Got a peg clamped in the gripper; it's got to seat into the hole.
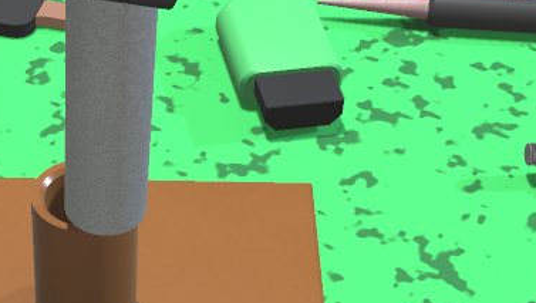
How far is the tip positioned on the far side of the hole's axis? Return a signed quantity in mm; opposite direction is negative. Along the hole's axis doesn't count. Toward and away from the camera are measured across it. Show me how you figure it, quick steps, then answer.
Tip at (105, 214), hole at (84, 194)
Gap along the axis ≈ 1.6 mm
Pushed straight in, it lands at (105, 221)
Its miss has a component of 27.3 px toward the camera
Scale that way ≈ 3.94 px/mm
Offset = 27.3 / 3.94 = 6.9 mm
So: -6.9
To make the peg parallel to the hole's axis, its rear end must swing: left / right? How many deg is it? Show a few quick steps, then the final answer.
Tip at (105, 214)
30 mm back along its center line: (109, 78)
If it were straight, that would be at (105, 74)
The difference has a component of 4.3 px right
At about 6.4 px/mm, that's 4.3 / 6.4 = 0.7 mm
Its rear end leans asin(0.7 / 30) = 1° that way, so its tip points left
So: Left, 1°
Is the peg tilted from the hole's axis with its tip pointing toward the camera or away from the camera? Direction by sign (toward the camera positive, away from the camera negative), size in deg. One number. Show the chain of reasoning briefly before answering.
If it were straight, the peg would be seen about 47° from end-on
It's seen about 45° from end-on
Its rear end leans 47 - 45 = 2° toward the camera, so its tip points away from the camera
So: -2
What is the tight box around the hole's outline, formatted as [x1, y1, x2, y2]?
[43, 167, 125, 222]
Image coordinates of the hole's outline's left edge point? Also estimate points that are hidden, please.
(43, 194)
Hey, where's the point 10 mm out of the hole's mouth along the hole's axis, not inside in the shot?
(84, 150)
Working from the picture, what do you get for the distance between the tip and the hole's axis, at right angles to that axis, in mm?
7.8 mm
